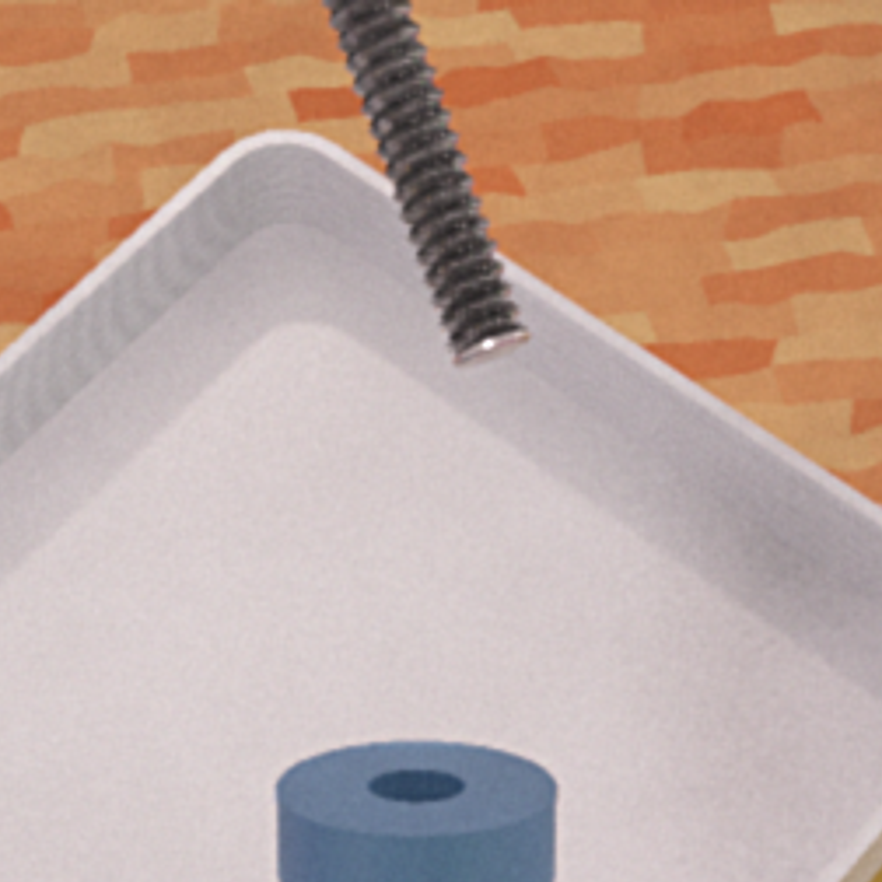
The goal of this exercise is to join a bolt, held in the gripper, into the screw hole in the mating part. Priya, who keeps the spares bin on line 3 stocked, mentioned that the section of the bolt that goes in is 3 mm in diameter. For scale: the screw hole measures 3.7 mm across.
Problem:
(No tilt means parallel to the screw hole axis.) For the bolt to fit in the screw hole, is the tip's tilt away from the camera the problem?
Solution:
No

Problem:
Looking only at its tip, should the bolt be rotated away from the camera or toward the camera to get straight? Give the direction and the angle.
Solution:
Away from the camera, 19°

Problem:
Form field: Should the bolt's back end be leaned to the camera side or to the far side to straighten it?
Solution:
The back end should be leaned 19° to the camera side.

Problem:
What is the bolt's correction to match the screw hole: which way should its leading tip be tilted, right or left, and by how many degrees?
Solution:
Left, 20 degrees

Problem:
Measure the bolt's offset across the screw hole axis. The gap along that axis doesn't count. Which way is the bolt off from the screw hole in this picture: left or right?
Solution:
right

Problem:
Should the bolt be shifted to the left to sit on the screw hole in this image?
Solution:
Yes

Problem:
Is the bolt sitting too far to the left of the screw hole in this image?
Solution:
No

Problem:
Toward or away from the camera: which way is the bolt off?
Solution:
Toward the camera
